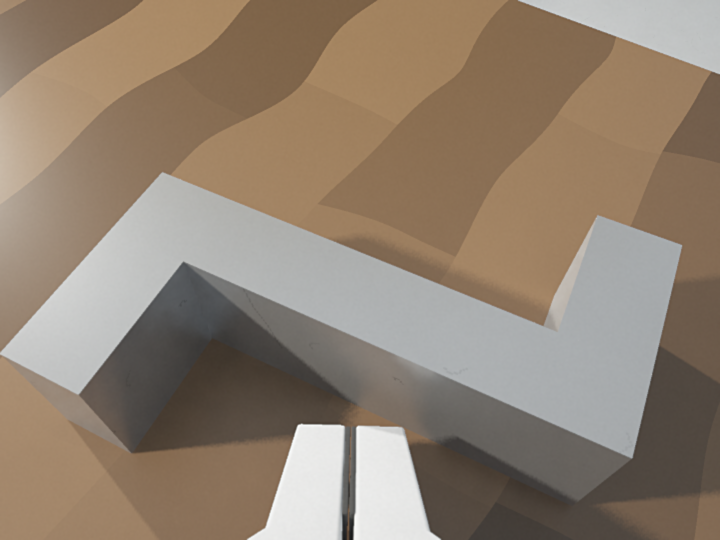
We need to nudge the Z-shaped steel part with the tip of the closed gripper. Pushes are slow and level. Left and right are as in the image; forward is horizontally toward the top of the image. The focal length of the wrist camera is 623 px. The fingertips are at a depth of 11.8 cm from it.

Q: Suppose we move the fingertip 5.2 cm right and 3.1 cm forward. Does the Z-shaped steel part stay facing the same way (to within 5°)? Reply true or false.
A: false

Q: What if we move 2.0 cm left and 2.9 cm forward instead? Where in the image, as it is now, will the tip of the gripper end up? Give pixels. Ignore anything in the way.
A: (256, 325)

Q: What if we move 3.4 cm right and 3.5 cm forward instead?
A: (504, 301)

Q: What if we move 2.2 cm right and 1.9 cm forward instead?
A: (458, 368)
